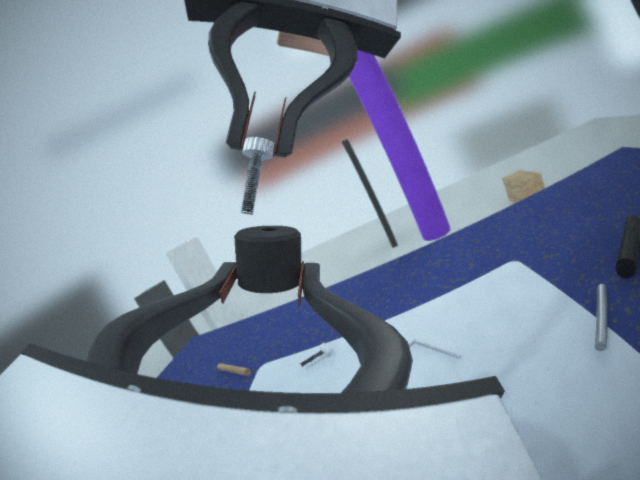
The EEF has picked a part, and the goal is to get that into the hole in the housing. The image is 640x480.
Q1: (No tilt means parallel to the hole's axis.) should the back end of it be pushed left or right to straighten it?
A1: left

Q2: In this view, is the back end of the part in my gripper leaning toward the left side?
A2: No

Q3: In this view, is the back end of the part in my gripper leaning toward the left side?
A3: No

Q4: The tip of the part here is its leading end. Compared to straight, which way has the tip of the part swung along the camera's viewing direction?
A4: Toward the camera

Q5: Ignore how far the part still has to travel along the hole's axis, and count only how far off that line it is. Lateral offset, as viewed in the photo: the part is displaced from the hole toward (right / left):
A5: Left
